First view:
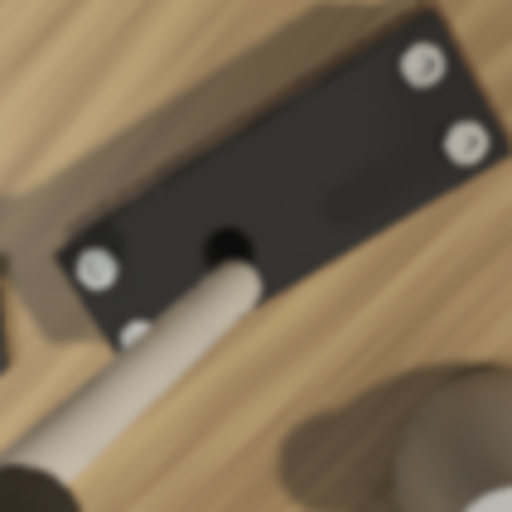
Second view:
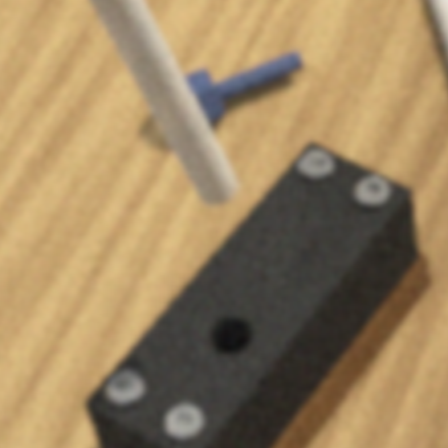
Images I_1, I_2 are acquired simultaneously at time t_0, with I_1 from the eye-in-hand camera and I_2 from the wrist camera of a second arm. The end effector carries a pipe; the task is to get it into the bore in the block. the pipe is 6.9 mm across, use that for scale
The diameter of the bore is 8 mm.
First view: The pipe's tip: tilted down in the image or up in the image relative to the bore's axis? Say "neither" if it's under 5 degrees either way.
neither

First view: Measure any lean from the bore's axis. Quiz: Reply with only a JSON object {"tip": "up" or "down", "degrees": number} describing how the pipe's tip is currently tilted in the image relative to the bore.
{"tip": "up", "degrees": 2}

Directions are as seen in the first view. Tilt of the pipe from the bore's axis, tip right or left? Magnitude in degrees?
10 degrees right

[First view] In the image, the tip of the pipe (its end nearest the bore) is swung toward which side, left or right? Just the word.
right
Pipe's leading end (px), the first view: [235, 287]
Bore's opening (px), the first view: [228, 253]
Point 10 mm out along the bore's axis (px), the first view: [223, 263]
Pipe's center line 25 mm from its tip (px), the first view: [187, 330]
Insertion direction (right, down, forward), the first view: [0.14, -0.35, 0.93]
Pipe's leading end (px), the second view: [217, 188]
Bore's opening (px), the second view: [230, 335]
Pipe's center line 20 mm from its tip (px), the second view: [181, 121]
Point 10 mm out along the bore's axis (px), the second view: [223, 303]
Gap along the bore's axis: 38.3 mm
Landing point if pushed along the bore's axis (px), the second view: [246, 321]
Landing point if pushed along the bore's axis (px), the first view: [251, 243]

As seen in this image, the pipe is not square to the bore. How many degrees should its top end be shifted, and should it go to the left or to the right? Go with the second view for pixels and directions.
10 degrees, to the right

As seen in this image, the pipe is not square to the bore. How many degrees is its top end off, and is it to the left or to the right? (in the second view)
10 degrees, to the left
